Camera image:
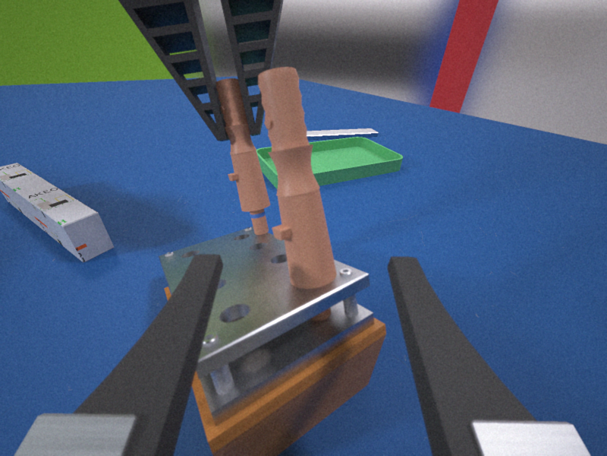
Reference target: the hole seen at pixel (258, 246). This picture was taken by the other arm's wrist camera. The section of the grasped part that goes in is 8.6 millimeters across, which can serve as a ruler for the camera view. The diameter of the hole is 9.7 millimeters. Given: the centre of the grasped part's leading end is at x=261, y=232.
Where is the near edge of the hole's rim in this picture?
x=258, y=249

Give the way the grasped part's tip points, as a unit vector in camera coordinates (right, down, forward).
[0.16, 0.93, 0.33]

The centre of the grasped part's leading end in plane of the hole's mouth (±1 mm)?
Yes

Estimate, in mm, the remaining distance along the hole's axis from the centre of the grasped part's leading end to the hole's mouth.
0.3 mm

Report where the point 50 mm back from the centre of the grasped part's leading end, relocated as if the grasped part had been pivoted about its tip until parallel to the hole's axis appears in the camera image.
x=242, y=147

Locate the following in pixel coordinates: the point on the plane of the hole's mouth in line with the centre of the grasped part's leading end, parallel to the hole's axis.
x=262, y=232

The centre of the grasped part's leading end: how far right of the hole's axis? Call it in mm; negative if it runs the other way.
3.7

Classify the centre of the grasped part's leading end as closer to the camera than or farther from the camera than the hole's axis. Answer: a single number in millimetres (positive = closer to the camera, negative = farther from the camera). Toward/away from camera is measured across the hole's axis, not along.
-23.6

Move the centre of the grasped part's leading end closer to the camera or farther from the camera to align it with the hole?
Closer
